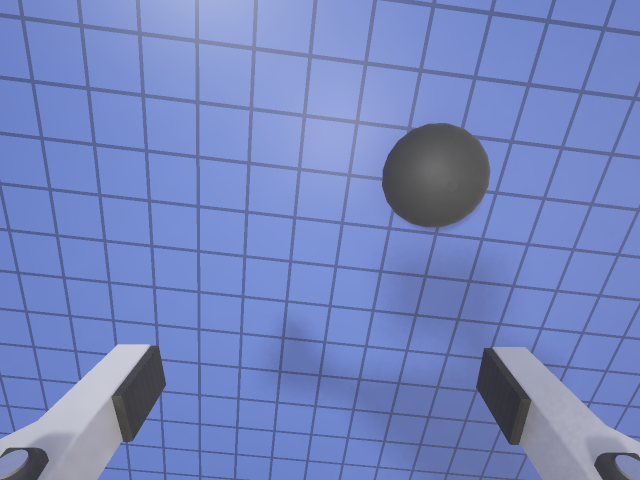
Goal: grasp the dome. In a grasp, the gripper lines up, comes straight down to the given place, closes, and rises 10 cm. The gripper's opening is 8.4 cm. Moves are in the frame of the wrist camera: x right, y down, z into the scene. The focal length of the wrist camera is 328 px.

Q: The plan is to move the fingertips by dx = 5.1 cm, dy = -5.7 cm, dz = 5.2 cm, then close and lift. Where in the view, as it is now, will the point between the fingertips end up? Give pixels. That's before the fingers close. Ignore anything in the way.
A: [440, 184]

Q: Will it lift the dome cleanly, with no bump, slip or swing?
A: No
